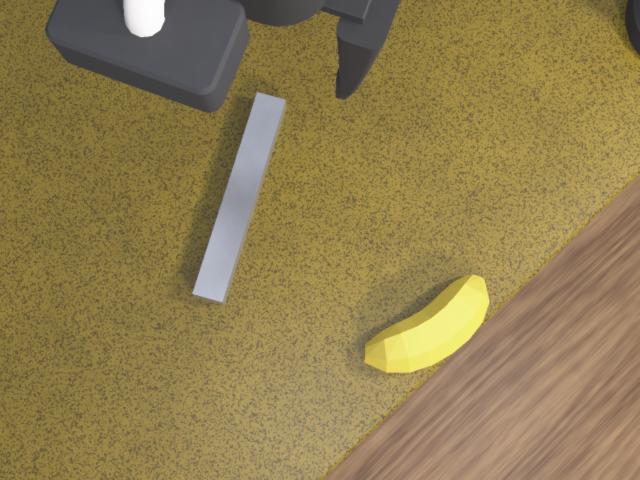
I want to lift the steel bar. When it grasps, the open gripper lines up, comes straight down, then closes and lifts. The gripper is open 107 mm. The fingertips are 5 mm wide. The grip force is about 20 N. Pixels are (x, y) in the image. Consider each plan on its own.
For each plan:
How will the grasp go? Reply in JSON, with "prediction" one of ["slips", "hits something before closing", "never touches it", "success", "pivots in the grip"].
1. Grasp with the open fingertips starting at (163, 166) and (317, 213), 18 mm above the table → {"prediction": "never touches it"}
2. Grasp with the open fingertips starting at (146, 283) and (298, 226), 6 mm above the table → {"prediction": "pivots in the grip"}
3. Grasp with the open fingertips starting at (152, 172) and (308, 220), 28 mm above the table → {"prediction": "never touches it"}
